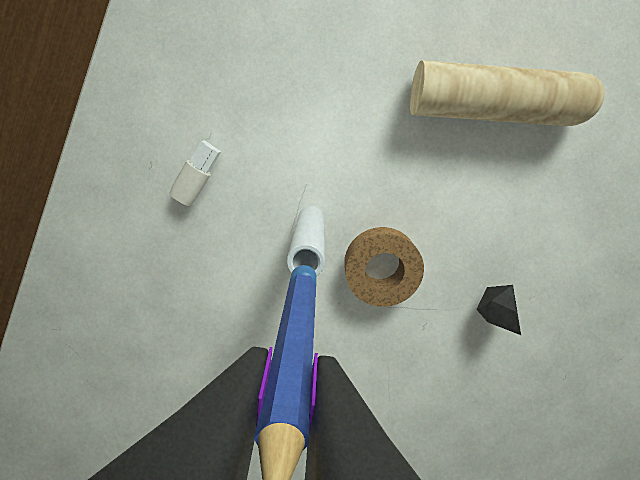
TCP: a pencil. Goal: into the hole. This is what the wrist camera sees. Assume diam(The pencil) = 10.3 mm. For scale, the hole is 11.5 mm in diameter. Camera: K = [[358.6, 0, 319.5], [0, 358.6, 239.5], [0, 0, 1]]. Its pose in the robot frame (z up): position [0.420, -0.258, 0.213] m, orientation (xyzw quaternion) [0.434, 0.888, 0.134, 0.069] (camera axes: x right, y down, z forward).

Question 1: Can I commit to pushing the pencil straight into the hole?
Yes. It's lined up and straight, so slide it straight in.
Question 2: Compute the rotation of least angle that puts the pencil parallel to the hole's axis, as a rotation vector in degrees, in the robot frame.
[0, 0, 0]
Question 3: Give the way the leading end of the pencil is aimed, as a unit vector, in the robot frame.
[0.00, 0.01, -1.00]
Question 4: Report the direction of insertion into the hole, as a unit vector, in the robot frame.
[0.00, 0.00, -1.00]
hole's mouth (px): [305, 262]
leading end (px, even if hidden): [303, 276]
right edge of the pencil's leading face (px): [314, 277]
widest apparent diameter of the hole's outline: 26 px
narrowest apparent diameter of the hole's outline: 24 px
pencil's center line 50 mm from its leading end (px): [293, 349]
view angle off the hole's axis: 21°
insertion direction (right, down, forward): [0.01, -0.30, 0.95]
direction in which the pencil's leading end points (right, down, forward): [0.01, -0.29, 0.96]
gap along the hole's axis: 15.3 mm
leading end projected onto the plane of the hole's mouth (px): [305, 262]
